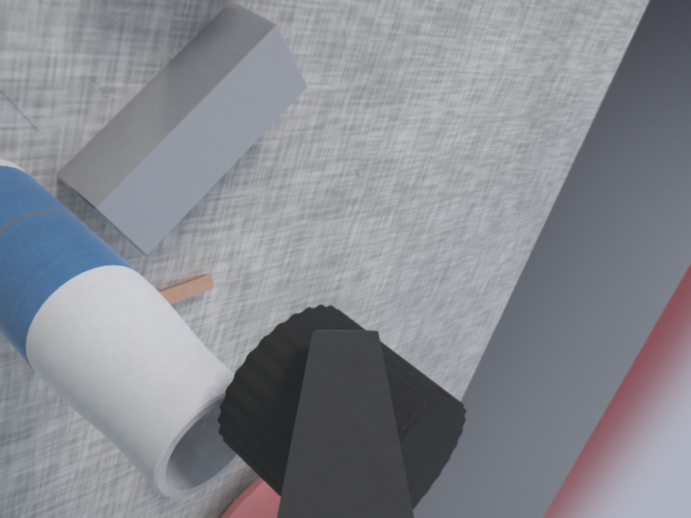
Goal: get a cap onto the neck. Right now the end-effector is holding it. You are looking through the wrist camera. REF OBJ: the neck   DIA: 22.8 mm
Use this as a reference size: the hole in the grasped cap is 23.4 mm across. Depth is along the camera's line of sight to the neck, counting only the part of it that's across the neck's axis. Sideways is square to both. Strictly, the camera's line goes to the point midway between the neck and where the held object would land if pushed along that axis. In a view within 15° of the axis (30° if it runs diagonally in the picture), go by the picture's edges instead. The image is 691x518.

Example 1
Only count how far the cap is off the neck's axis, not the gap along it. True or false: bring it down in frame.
True
